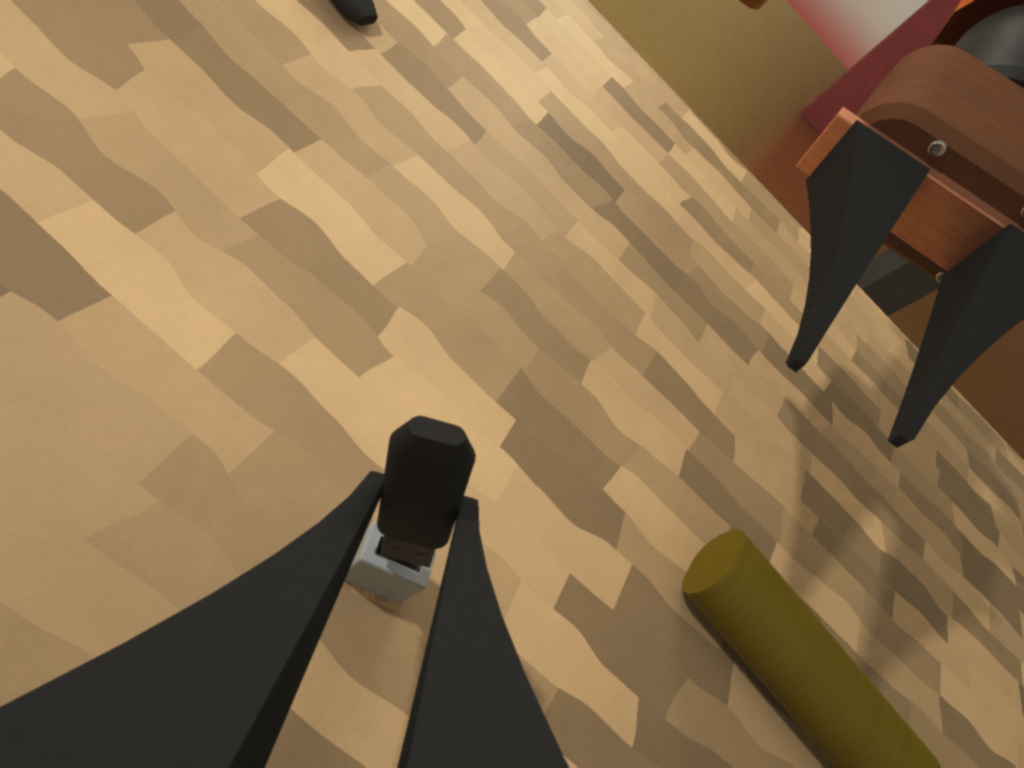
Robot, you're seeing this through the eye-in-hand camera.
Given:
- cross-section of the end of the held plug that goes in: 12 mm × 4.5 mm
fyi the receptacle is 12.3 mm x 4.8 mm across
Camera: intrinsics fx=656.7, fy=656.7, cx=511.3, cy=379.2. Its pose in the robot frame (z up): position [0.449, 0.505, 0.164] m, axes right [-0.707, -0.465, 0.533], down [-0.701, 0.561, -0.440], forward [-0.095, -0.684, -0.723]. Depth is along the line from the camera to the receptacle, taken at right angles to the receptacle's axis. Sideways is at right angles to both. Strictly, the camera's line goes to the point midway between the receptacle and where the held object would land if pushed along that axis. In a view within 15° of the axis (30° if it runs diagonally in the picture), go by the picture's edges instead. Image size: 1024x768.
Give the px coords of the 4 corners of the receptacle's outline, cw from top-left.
(381, 535), (424, 555), (419, 572), (374, 553)

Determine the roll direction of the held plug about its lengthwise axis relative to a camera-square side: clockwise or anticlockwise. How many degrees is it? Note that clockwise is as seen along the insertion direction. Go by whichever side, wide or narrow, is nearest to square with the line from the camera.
Clockwise, 3°

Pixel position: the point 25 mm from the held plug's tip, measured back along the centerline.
(420, 500)

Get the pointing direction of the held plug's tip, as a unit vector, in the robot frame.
[-0.36, -0.04, -0.93]

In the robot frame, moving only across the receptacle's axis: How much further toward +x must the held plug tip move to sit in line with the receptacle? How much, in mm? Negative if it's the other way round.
1

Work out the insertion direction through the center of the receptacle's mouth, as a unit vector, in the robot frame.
[-0.02, 0.07, -1.00]

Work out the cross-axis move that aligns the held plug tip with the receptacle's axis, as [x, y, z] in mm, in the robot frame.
[0.5, -1.6, -0.1]

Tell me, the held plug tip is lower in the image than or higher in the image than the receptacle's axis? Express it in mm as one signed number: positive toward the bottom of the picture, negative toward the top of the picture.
1

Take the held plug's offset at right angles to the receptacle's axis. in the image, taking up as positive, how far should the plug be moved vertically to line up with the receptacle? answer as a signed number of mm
+1 mm

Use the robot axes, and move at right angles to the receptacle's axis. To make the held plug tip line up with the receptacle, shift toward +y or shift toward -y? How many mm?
-y, 2 mm

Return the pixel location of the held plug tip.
(407, 553)

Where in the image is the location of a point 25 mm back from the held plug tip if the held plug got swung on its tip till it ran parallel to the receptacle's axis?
(459, 515)

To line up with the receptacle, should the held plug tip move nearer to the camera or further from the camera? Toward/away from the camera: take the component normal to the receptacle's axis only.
Further

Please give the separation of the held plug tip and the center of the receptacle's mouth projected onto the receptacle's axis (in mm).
5 mm

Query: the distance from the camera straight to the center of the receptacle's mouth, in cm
16.9 cm

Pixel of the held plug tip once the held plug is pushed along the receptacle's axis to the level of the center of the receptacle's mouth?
(398, 560)

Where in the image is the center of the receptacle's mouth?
(400, 554)

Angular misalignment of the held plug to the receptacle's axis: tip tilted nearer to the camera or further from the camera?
Further
